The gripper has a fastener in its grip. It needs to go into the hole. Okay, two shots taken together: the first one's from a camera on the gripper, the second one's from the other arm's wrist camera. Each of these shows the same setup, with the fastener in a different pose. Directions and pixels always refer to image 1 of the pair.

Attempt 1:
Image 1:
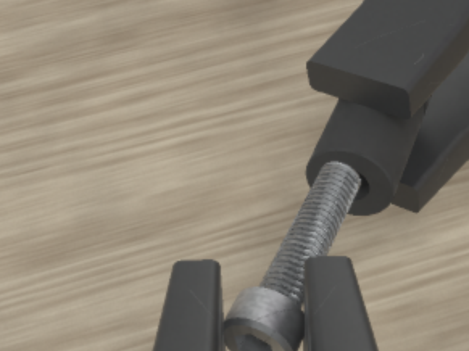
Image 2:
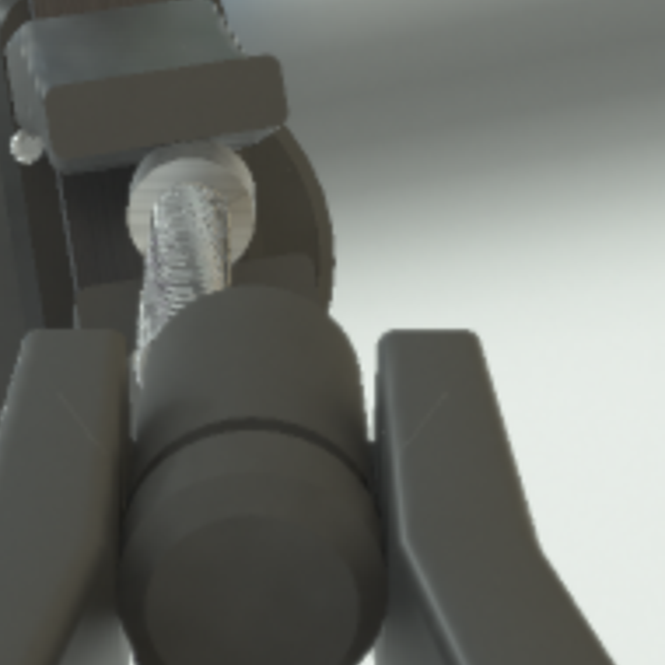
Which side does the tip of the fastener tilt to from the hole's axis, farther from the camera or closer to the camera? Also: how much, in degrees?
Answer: Closer, 0.5°

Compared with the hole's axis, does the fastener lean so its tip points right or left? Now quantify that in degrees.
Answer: Right, 2.2°

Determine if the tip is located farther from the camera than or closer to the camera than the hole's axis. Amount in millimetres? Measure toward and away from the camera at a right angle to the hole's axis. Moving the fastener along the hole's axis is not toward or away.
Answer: Closer, 5.4 mm

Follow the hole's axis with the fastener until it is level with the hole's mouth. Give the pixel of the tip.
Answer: (347, 162)

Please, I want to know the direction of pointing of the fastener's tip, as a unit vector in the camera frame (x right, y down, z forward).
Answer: [0.39, -0.66, 0.64]

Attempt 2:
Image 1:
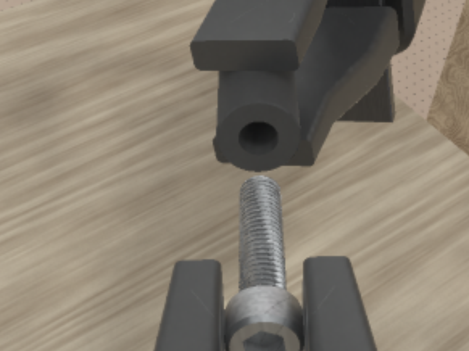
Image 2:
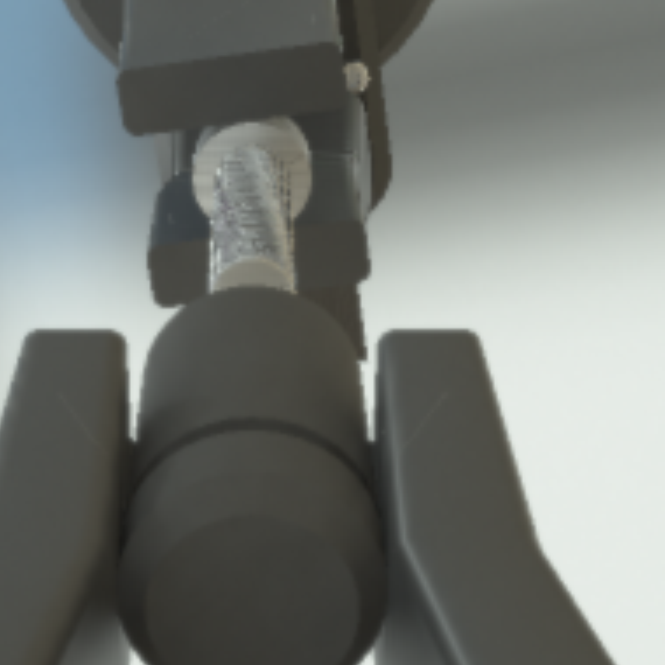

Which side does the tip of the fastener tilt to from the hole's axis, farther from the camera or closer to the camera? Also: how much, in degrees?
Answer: 0.0°

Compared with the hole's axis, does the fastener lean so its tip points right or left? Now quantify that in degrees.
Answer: 0.0°

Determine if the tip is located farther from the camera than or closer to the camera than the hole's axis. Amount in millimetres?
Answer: 0.0 mm

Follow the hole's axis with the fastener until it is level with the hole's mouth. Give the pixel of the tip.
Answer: (258, 138)

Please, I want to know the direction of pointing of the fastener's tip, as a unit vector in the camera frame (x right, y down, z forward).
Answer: [-0.01, -0.59, 0.81]

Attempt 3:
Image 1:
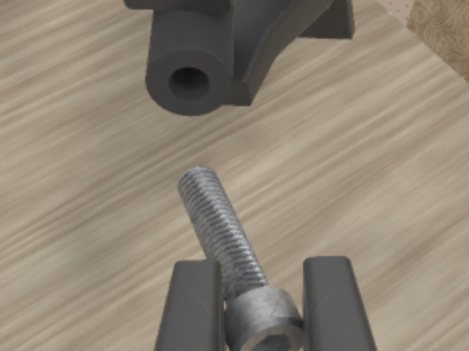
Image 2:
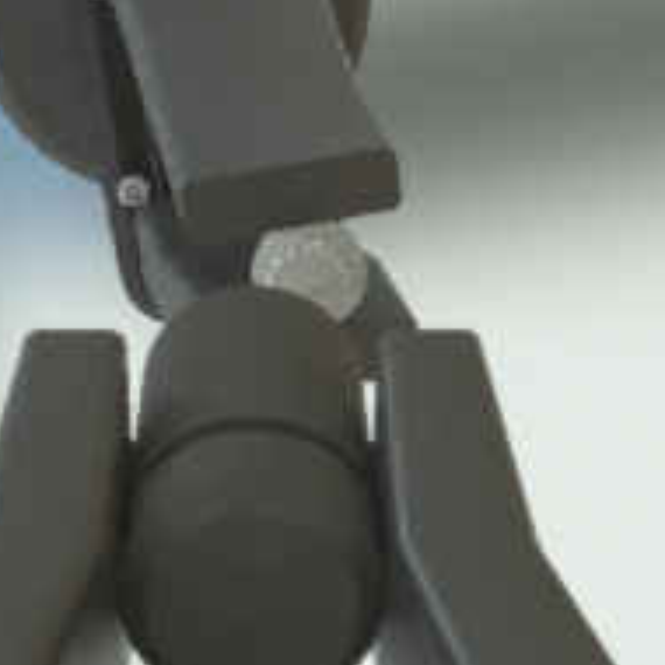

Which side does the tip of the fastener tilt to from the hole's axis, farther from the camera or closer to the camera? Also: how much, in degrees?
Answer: Farther, 2.9°

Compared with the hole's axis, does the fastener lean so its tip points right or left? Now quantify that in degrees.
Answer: Left, 18.3°

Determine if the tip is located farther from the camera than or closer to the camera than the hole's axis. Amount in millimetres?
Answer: Farther, 4.6 mm

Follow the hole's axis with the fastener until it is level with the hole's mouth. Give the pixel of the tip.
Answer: (200, 102)

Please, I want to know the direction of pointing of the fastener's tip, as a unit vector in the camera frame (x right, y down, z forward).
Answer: [-0.33, -0.64, 0.69]

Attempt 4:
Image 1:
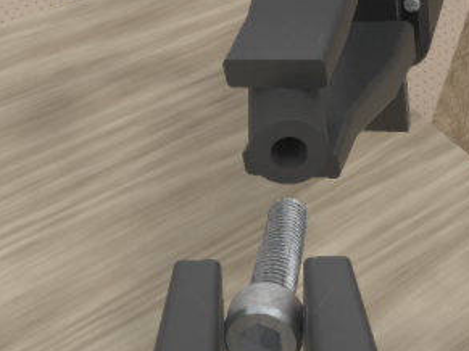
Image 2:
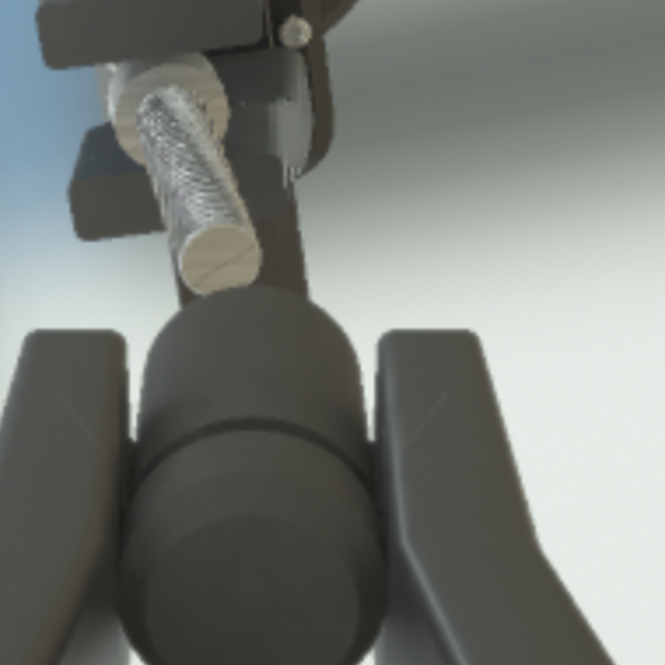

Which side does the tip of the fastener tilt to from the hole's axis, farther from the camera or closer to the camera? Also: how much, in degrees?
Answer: Farther, 9.4°

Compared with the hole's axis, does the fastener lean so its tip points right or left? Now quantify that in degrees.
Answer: Right, 7.9°

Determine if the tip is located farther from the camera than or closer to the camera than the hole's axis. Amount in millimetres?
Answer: Closer, 2.8 mm

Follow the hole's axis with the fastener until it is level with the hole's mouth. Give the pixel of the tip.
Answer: (283, 142)

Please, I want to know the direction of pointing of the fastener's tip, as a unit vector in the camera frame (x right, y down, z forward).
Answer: [0.14, -0.45, 0.88]

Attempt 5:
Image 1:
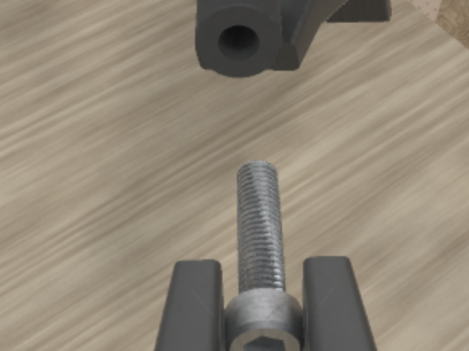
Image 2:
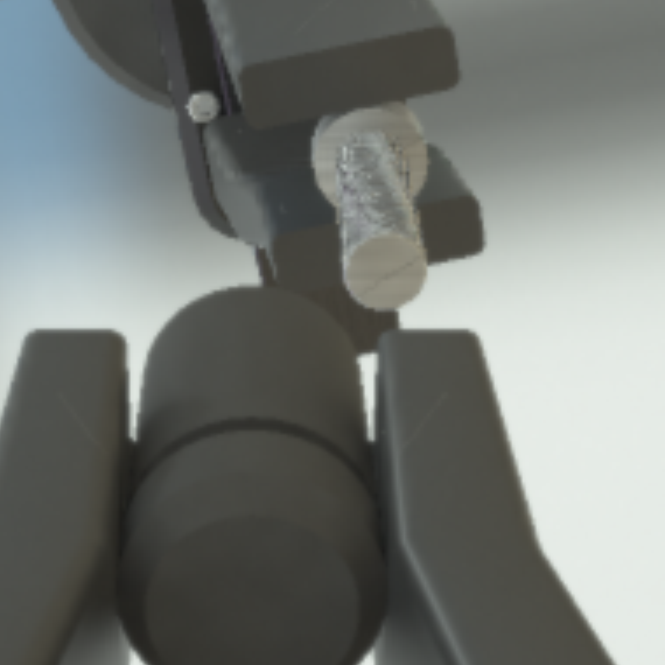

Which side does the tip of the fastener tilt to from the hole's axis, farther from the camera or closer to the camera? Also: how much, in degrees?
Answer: Closer, 0.9°

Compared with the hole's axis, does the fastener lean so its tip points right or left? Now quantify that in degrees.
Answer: Left, 0.5°

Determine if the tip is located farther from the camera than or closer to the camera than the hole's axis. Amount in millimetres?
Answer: Farther, 12.0 mm

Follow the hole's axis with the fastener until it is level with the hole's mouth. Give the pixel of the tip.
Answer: (254, 91)

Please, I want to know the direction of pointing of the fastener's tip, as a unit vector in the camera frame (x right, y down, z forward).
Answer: [-0.03, -0.68, 0.73]
